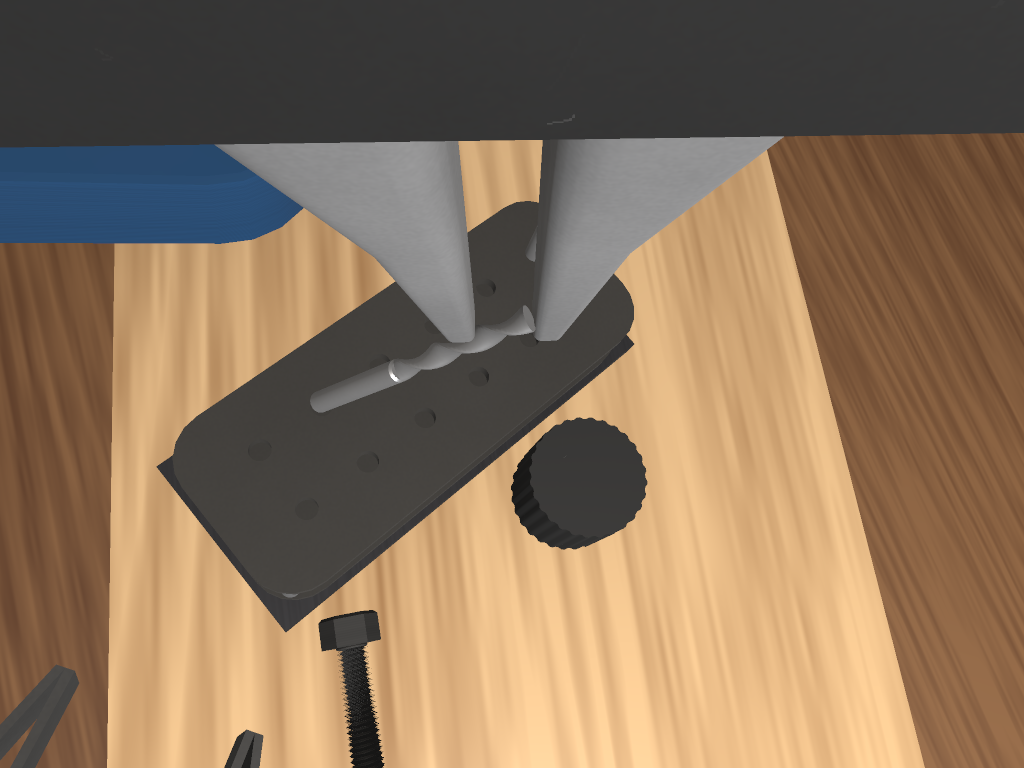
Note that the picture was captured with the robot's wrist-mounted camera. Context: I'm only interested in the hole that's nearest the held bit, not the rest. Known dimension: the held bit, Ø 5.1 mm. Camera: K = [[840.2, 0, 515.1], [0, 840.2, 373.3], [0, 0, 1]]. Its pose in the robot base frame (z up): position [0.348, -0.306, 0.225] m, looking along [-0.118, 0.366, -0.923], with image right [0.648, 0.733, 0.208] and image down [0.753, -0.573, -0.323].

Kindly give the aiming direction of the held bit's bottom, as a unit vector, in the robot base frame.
[-0.35, -0.41, -0.84]
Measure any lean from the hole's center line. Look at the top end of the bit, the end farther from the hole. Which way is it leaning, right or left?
Right
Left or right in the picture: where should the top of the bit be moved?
Left
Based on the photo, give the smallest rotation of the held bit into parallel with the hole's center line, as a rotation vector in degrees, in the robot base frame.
[25, -21, 0]
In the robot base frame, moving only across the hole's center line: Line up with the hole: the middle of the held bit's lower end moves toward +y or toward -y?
+y
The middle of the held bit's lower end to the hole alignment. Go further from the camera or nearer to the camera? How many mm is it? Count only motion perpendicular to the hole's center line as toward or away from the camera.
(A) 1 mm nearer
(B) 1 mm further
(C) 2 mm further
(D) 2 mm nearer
B
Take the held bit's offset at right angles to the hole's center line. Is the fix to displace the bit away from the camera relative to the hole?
Yes
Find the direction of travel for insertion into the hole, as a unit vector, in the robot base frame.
[0.00, 0.00, -1.00]
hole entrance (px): [321, 405]
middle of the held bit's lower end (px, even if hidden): [318, 402]
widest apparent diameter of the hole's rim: 23 px
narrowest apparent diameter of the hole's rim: 21 px
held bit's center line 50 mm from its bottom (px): [459, 346]
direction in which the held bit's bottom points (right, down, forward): [-0.70, 0.24, 0.67]
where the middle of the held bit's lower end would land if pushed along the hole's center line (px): [318, 409]
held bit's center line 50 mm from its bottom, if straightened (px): [316, 320]
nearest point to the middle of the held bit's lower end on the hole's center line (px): [321, 398]
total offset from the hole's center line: 1 mm
